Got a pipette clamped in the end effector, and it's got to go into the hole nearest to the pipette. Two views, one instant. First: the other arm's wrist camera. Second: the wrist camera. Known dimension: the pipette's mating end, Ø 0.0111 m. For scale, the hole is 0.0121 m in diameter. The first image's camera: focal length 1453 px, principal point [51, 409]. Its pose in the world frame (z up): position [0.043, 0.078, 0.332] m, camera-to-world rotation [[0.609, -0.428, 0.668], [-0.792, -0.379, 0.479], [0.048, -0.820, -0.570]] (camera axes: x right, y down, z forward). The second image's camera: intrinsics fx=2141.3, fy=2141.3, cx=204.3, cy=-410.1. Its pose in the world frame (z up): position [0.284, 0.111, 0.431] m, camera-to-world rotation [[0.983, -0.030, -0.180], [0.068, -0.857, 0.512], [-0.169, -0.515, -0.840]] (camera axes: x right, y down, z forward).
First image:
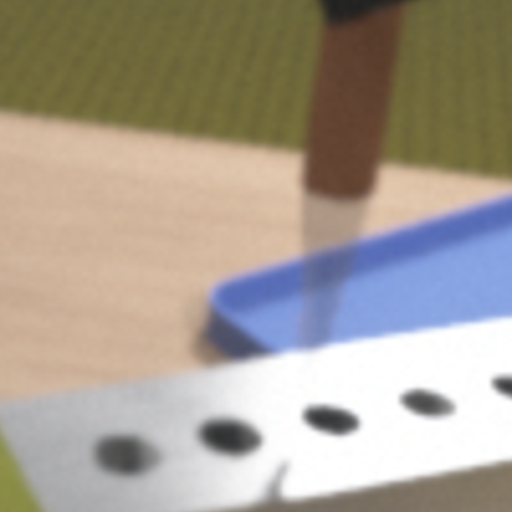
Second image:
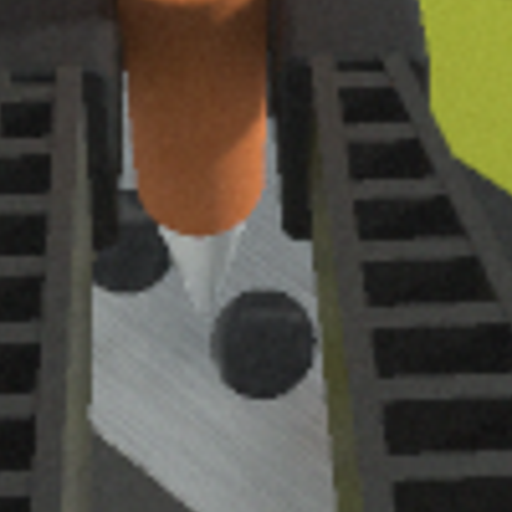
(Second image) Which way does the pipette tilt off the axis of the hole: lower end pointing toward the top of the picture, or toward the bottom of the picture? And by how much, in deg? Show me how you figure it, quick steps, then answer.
Lower end at [204, 303]
50 mm back along its center line: [197, 127]
If it were straight, that would be at [111, 174]
The difference has a component of 45.3 px toward the top of the picture
At about 10.8 px/mm, that's 45.3 / 10.8 = 4.2 mm
Its rear end leans asin(4.2 / 50) = 5° that way, so its lower end points toward the bottom of the picture
Answer: 5° down

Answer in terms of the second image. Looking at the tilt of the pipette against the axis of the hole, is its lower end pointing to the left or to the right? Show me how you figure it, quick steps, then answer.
Lower end at [204, 303]
50 mm back along its center line: [197, 127]
If it were straight, that would be at [111, 174]
The difference has a component of 84.0 px to the right
At about 10.73 px/mm, that's 84.0 / 10.73 = 7.8 mm
Its rear end leans asin(7.8 / 50) = 9° that way, so its lower end points to the left
Answer: Left

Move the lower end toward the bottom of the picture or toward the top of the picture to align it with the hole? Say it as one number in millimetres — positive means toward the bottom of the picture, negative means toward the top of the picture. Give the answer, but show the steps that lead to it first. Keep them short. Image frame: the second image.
Lower end at [204, 303], hole at [262, 343]
Gap along the axis ≈ 5.7 mm
Pushed straight in, it lands at [213, 315]
Its miss has a component of 30.3 px toward the top of the picture
Scale that way ≈ 9.18 px/mm
Offset = 30.3 / 9.18 = 3.3 mm
Answer: +3.3
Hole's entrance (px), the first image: [331, 419]
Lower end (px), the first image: [305, 401]
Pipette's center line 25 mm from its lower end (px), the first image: [326, 264]
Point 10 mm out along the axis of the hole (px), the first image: [340, 372]
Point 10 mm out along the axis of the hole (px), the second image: [249, 323]
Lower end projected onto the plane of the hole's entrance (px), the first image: [300, 427]
